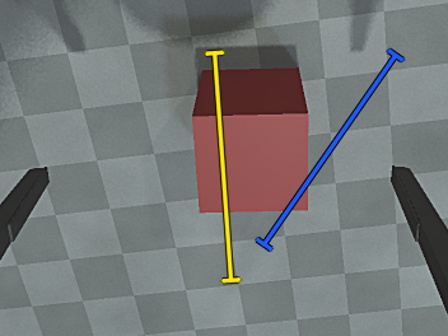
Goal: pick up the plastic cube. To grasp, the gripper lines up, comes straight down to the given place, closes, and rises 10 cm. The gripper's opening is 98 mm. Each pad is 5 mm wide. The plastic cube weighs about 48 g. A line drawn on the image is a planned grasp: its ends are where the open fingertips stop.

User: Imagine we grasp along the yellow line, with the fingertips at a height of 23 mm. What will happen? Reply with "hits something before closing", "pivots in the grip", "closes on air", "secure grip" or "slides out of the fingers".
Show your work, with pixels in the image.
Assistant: Open fingertips: [214, 53] and [231, 280]
Way in: clear.
The fingers overlap it by 14 mm from their tips.
Width at the pads: 38 mm
Once gripped, the pads press on it about 10° from head-on.
Weight: about 48 g
Center of mass: [251, 136], 11 mm horizontally from the middle of where it's gripped
The pads can hold that.
Answer: secure grip
